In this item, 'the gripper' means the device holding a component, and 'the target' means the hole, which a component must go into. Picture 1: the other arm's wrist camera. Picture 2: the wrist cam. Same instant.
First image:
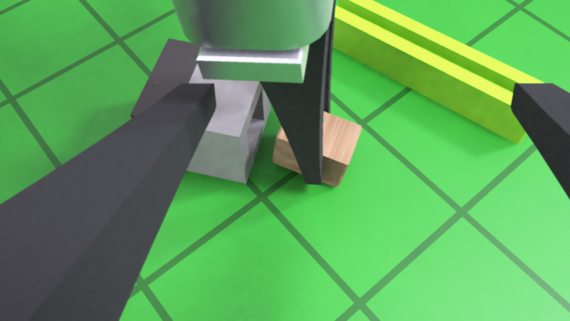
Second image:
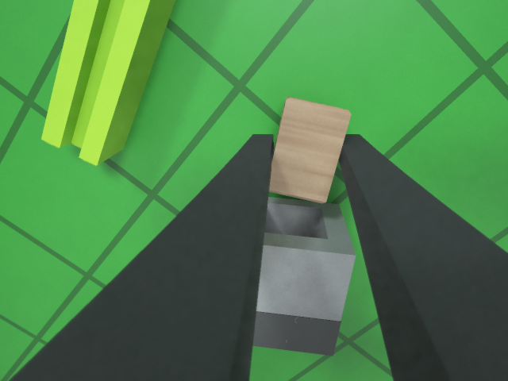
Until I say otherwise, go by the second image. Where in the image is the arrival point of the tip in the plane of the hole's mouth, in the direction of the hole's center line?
(290, 216)
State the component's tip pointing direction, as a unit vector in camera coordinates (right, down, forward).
[-0.20, 0.94, 0.28]
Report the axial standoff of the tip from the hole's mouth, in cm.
1.08 cm
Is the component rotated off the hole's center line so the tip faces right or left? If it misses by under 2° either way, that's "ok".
left
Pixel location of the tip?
(294, 189)
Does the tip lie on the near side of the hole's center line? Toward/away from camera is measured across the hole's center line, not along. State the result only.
no
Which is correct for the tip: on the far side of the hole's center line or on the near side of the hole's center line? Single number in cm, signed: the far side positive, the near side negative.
+0.15
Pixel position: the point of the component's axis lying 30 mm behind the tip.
(315, 103)
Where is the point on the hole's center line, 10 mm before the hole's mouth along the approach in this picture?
(296, 193)
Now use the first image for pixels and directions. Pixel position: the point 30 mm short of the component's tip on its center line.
(349, 157)
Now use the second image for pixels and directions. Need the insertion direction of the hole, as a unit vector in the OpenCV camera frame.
[-0.08, 0.92, 0.39]
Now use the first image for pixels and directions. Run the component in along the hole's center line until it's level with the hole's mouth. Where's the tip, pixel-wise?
(256, 126)
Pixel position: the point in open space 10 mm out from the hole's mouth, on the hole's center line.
(279, 130)
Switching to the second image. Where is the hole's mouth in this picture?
(293, 219)
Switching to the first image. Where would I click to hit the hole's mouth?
(256, 126)
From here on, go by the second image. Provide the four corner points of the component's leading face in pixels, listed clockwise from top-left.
(270, 177), (316, 187), (322, 203), (268, 191)
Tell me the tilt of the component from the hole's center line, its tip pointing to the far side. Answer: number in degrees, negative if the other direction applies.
-8
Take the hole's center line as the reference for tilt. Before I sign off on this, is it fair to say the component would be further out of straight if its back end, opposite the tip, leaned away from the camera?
Yes
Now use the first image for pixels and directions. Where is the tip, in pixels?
(282, 131)
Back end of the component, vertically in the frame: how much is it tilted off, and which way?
10°, down
